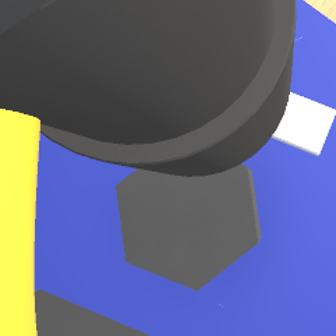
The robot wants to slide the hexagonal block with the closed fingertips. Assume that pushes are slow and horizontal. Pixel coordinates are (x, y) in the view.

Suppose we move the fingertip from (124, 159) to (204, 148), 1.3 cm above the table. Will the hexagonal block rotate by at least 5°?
Yes
